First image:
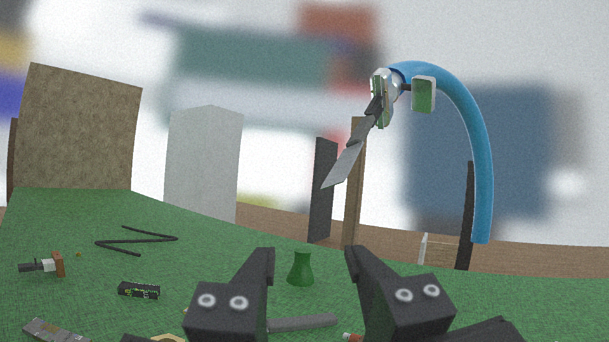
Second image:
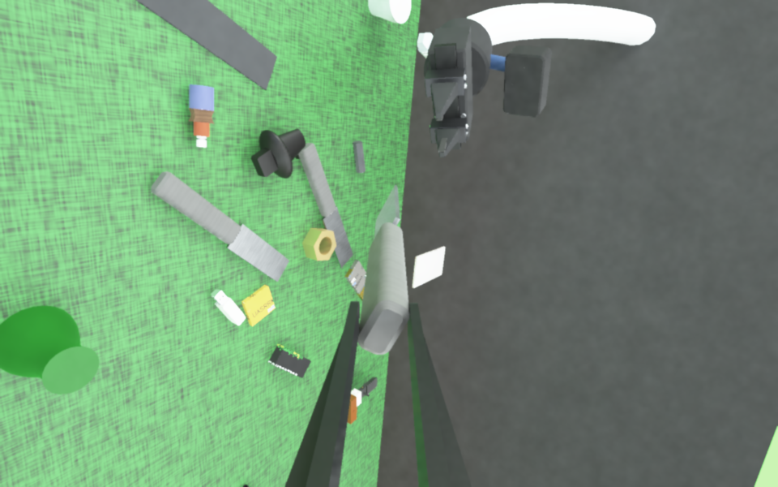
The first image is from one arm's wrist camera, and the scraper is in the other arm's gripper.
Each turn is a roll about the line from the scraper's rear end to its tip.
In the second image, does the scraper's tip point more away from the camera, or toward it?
Away

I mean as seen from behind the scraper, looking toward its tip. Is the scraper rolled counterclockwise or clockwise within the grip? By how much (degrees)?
Clockwise, 26°
